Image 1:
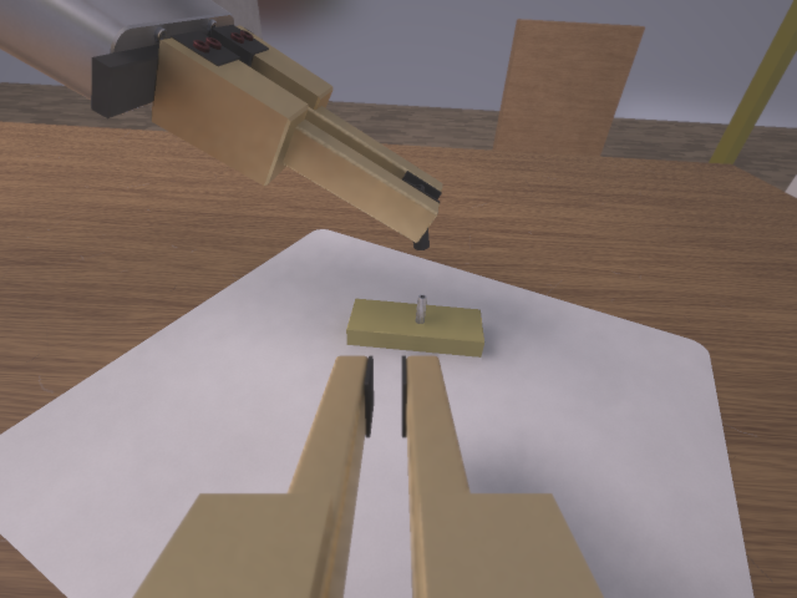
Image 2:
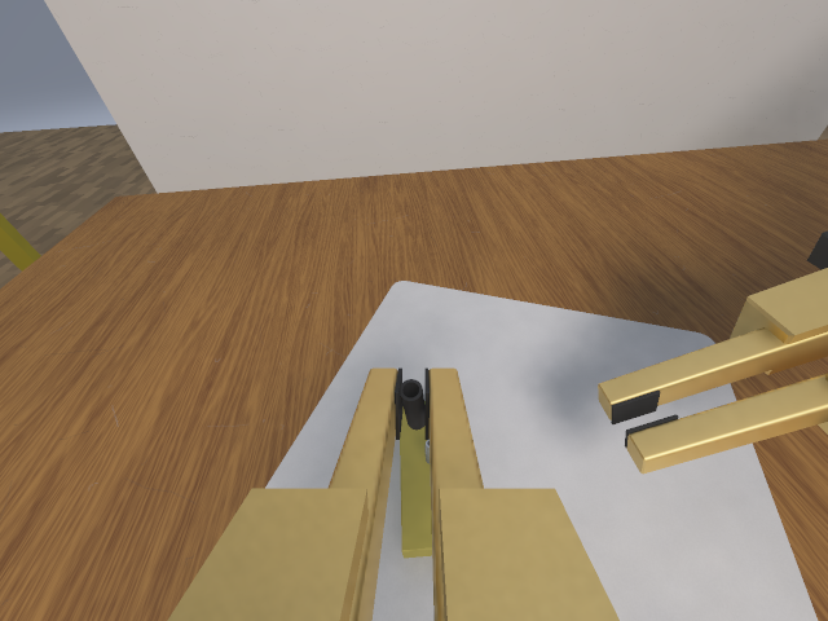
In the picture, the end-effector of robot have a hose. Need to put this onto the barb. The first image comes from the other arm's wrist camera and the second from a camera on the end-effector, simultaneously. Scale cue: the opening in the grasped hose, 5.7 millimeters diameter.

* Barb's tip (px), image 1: (422, 296)
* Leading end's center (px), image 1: (421, 246)
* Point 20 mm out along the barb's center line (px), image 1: (425, 263)
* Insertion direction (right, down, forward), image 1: [-0.04, 0.79, 0.61]
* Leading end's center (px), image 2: (416, 420)
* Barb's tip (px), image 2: (430, 443)
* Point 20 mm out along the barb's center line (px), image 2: (429, 421)
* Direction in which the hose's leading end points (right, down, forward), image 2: [0.05, 0.59, 0.81]
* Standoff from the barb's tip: 26.1 mm
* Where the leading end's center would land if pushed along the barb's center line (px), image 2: (419, 449)
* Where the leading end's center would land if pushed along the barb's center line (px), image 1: (417, 290)
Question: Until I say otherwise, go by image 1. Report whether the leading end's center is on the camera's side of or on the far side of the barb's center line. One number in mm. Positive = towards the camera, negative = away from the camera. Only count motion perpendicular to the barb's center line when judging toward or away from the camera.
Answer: -4.9
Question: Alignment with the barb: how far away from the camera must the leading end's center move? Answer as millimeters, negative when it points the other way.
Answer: -4.9
